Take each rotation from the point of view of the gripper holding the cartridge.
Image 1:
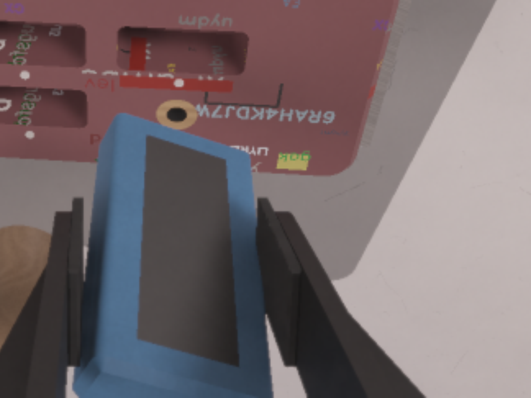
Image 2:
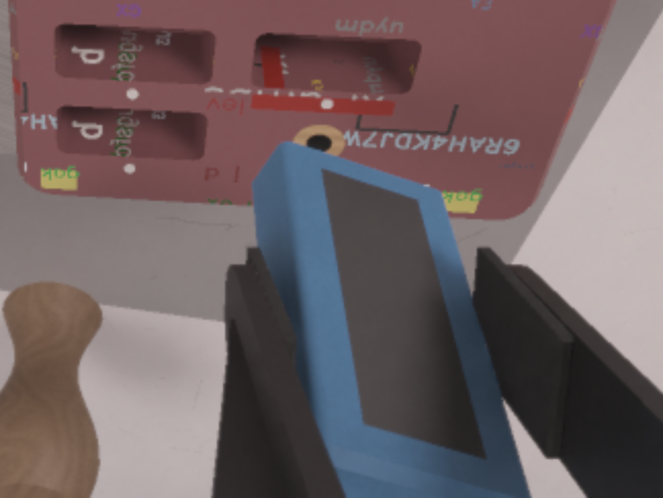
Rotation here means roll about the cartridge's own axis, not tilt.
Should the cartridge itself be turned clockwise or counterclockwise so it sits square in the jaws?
Counterclockwise
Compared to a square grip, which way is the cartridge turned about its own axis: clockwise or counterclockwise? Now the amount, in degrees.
Clockwise, 20 degrees
